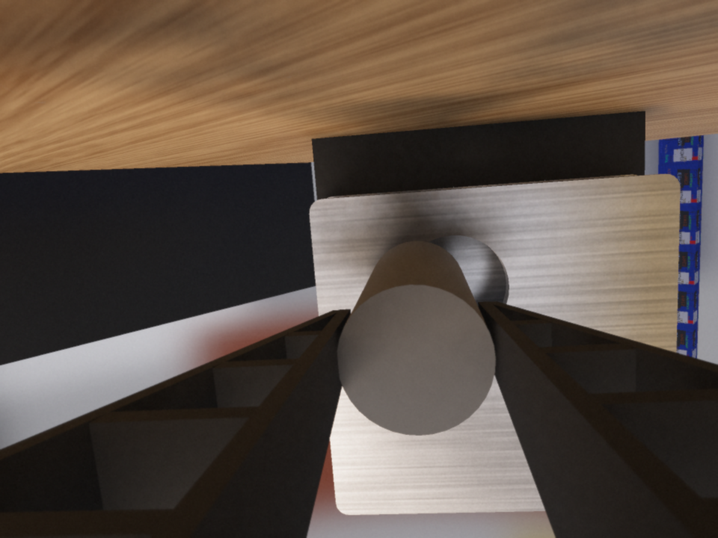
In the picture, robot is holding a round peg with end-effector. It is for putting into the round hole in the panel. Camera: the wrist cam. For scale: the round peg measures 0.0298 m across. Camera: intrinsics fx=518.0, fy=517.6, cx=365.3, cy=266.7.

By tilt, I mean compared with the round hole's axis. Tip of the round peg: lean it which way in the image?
Left

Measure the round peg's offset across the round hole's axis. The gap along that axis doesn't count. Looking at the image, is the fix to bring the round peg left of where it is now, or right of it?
The fix is to bring it right.

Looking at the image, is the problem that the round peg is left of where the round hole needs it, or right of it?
It's left of it.

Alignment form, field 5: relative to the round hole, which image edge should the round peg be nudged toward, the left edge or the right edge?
Right edge
